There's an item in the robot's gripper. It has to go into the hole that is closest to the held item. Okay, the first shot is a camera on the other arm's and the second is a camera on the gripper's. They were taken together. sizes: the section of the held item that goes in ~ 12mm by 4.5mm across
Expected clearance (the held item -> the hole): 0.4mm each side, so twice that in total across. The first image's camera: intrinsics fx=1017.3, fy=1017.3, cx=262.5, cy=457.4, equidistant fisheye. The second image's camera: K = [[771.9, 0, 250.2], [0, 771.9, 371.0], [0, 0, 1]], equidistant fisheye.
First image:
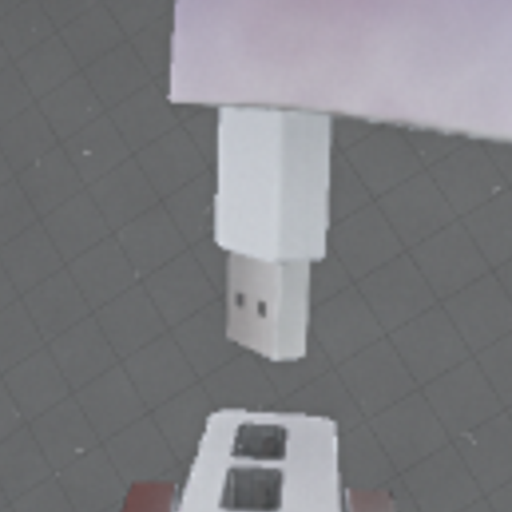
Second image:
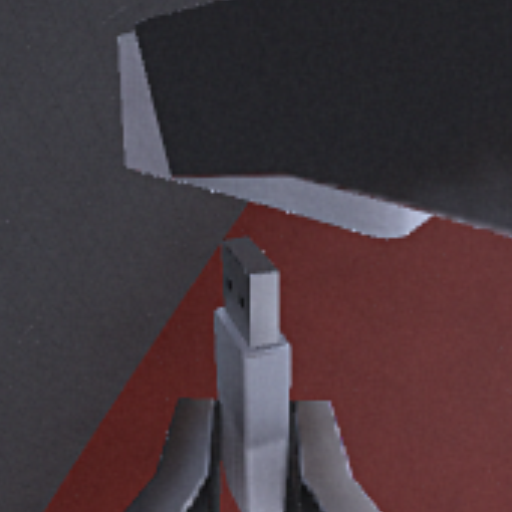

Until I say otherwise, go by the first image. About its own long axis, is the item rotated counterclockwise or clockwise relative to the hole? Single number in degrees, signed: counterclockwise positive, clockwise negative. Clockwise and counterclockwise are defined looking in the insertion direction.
33.6
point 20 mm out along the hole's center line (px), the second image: [233, 290]
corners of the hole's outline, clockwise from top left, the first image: [243, 425], [282, 427], [278, 459], [236, 456]
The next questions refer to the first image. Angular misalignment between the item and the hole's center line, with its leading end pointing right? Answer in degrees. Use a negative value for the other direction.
1.1
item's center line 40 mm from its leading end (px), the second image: [253, 464]
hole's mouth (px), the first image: [260, 441]
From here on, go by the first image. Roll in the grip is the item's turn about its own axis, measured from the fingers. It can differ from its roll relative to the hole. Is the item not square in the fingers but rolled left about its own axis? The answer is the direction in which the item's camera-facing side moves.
yes
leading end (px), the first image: [265, 347]
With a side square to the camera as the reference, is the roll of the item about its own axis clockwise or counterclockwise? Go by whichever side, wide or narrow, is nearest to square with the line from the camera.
counterclockwise
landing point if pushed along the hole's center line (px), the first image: [259, 448]
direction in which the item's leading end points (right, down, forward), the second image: [-0.02, -0.82, -0.58]
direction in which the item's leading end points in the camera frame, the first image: [-0.04, 0.93, 0.36]
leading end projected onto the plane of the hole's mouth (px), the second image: [249, 166]
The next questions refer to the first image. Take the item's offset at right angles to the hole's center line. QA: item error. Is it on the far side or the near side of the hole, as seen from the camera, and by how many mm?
Near side, 3 mm
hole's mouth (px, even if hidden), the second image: [233, 162]
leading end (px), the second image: [249, 254]
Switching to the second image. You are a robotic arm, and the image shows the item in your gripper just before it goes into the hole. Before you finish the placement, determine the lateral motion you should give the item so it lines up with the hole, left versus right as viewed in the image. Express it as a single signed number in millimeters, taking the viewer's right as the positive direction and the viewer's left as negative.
-2 mm
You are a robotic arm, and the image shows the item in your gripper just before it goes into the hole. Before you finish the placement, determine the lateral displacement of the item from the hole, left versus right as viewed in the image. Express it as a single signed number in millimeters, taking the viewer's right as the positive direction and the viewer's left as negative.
+2 mm
